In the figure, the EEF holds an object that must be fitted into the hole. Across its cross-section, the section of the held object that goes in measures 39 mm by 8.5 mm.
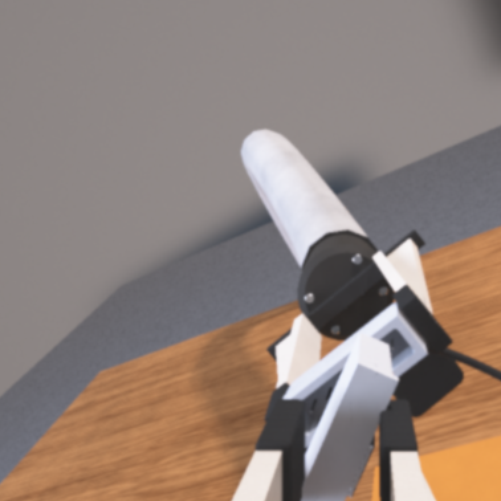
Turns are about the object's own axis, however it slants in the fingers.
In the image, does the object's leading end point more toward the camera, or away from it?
away
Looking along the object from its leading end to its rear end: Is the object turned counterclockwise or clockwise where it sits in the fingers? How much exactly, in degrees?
counterclockwise, 24°
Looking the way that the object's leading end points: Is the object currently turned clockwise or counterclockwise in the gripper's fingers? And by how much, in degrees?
clockwise, 24°
